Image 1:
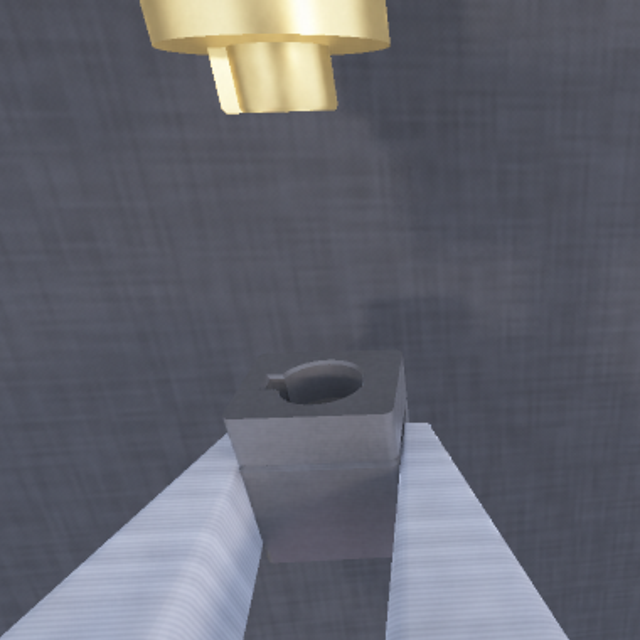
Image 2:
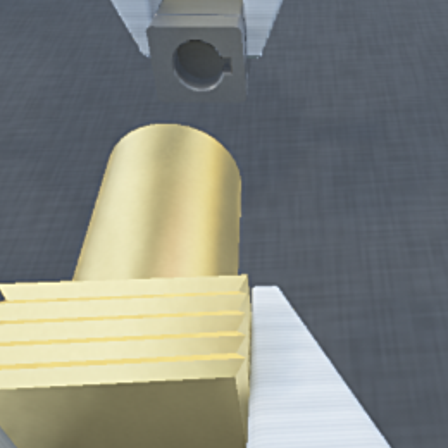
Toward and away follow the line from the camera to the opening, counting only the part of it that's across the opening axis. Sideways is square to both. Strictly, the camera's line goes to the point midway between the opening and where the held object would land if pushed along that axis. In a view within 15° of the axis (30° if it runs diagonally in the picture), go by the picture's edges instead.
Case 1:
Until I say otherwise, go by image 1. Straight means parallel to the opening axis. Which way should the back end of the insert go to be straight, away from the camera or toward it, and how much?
Toward the camera, 5 degrees.

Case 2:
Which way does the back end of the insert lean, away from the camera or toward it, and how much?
Away from the camera, 5 degrees.

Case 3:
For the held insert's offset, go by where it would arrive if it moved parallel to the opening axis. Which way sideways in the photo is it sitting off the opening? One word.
right

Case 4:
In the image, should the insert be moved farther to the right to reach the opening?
No

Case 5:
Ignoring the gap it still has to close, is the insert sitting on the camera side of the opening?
No
